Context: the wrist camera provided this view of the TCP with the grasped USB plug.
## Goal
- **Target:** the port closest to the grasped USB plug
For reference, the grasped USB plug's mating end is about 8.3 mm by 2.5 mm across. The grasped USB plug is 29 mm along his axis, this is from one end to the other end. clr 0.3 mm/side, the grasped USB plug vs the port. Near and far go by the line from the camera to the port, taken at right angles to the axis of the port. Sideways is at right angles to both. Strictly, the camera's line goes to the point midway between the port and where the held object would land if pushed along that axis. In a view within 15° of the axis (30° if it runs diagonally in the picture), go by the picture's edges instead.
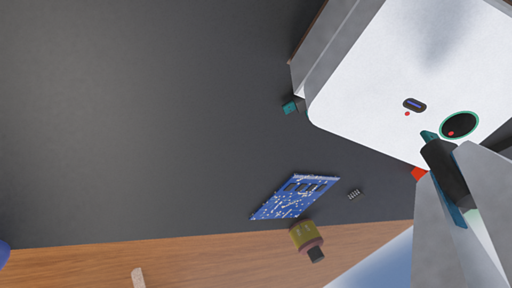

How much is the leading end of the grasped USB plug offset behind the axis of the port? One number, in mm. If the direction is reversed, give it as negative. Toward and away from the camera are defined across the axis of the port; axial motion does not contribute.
0.6
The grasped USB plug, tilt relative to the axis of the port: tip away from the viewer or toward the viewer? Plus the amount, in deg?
10 degrees toward
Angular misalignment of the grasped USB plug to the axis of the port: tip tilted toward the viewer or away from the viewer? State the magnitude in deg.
10 degrees toward
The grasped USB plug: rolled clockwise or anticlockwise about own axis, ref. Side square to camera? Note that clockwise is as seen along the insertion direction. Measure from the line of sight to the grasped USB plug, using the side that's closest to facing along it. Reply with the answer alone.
Anticlockwise
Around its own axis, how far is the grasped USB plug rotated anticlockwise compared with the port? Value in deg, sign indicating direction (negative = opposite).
0
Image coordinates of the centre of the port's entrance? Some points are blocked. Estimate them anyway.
[414, 105]
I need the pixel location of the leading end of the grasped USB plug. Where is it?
[428, 133]
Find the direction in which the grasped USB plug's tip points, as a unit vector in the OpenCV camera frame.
[-0.17, -0.73, 0.66]
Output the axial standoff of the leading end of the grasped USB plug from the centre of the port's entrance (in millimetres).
15.9
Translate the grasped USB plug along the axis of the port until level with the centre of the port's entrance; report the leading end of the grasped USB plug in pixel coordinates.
[413, 107]
